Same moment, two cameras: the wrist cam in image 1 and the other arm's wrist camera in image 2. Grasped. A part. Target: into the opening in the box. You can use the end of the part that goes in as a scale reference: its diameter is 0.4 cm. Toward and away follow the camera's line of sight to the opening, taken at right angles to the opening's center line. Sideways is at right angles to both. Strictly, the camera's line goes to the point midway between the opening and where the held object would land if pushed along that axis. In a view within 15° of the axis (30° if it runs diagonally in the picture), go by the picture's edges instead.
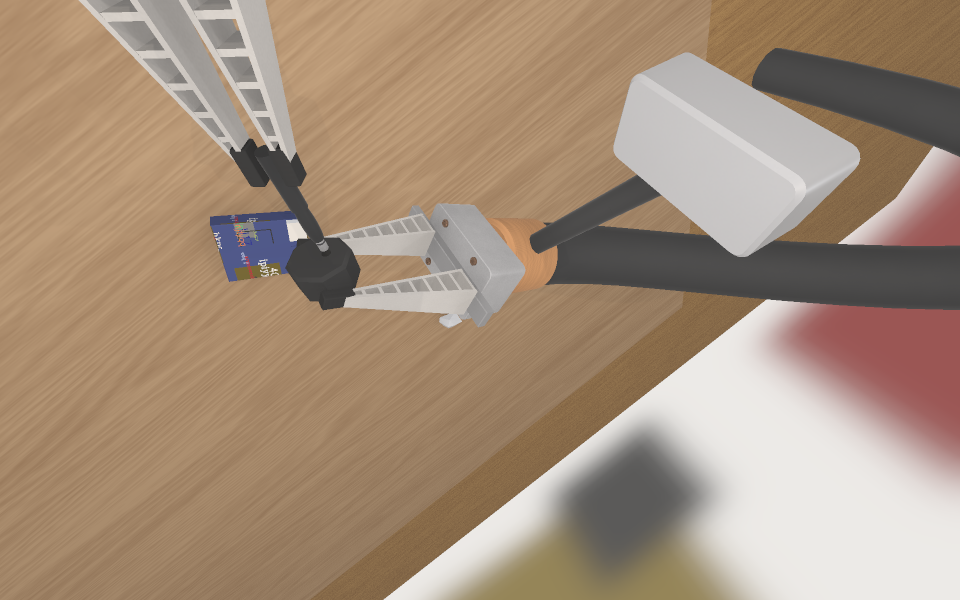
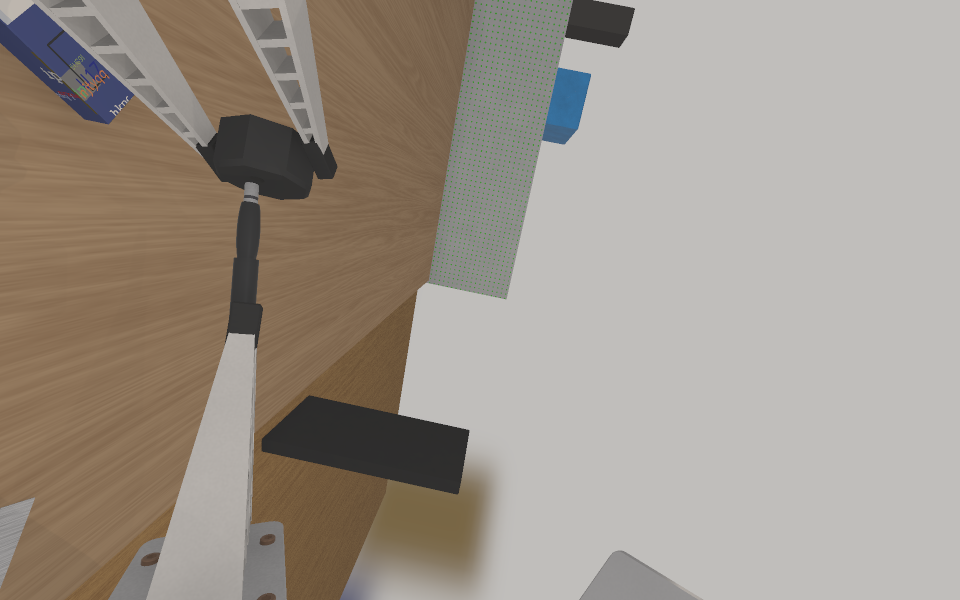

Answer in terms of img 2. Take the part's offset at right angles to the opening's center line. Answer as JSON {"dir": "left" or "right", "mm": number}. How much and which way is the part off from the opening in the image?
{"dir": "left", "mm": 1}
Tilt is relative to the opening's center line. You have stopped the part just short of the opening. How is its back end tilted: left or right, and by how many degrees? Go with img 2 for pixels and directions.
Right, 4.2°
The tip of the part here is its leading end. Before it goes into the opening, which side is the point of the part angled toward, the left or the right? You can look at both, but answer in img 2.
It's angled toward the left.
